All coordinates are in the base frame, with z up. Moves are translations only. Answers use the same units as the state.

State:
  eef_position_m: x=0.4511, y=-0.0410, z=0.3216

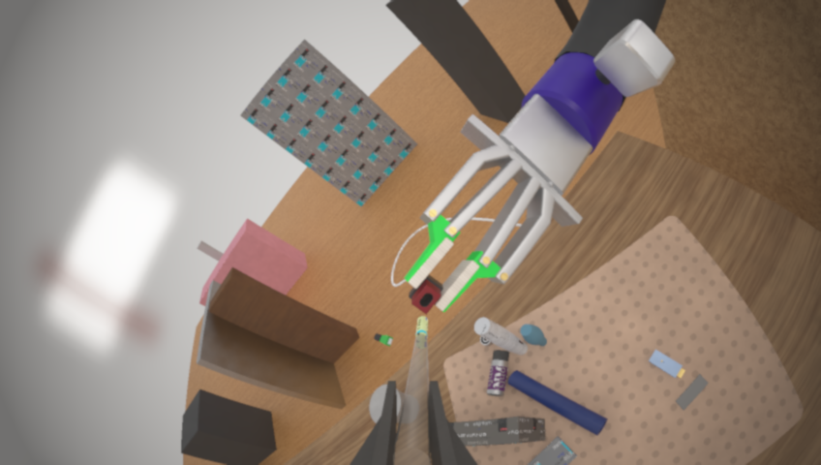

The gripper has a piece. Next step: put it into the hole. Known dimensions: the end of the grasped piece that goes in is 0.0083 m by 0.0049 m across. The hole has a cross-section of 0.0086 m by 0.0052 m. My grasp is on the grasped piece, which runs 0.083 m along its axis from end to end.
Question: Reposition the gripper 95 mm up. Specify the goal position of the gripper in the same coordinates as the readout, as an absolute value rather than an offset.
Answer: x=0.4511, y=-0.0410, z=0.4166
